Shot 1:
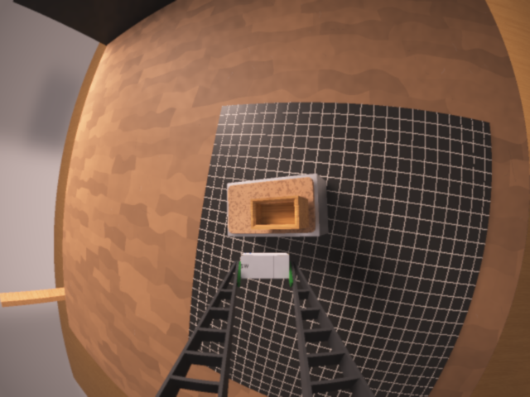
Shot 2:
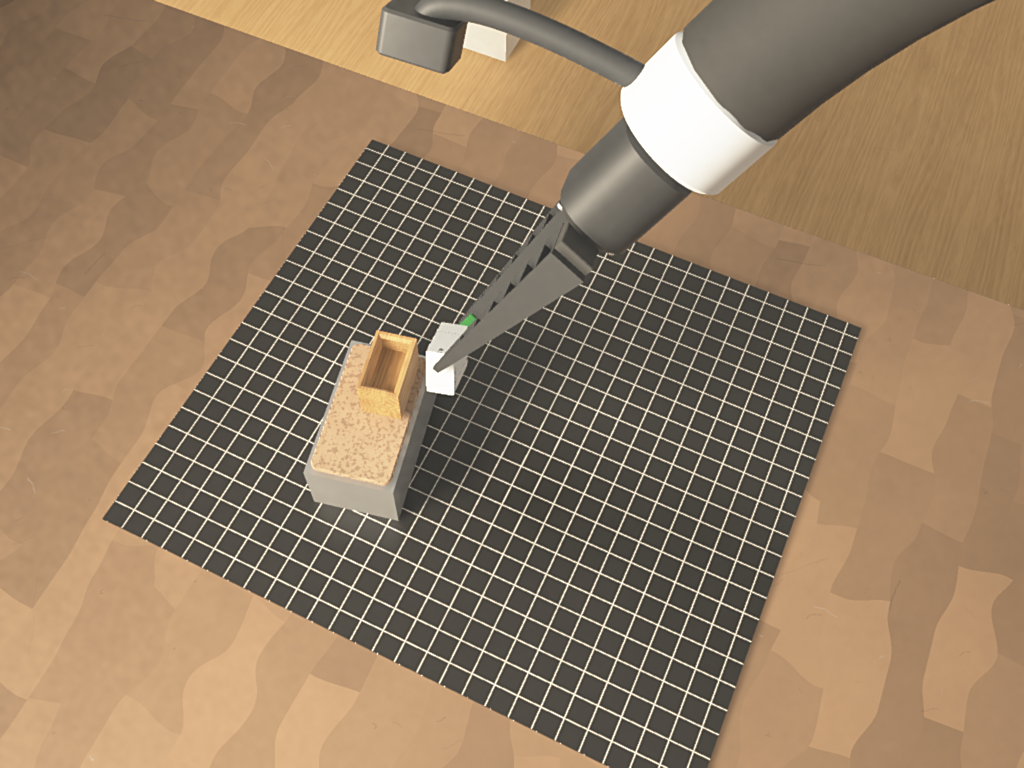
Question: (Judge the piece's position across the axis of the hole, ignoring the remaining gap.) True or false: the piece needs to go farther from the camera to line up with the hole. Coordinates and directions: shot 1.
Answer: False

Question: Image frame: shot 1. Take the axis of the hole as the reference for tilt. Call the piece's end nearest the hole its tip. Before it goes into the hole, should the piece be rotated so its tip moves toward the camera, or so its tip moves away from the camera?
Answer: It should be rotated so its tip moves toward the camera.

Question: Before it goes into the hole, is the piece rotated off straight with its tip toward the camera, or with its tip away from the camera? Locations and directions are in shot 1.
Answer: It's rotated with its tip away from the camera.

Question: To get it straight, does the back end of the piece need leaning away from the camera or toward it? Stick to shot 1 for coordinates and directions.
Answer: Away from the camera

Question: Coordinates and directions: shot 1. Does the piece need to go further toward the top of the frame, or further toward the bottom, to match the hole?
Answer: Further toward the top
